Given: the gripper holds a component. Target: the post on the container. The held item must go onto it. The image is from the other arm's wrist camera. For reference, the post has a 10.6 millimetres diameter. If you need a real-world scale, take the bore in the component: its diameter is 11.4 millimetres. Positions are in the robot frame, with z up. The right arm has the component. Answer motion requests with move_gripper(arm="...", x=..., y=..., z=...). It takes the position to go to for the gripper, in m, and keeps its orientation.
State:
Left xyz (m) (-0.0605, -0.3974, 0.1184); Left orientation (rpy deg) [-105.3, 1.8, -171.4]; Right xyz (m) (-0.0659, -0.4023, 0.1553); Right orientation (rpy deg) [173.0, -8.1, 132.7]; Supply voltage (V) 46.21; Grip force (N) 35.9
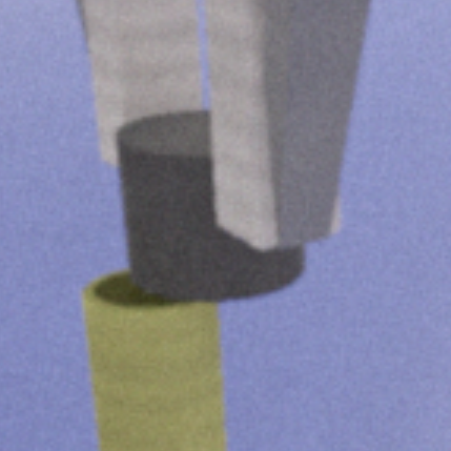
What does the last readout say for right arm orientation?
[173.0, -8.1, 132.7]

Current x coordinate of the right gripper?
-0.0659
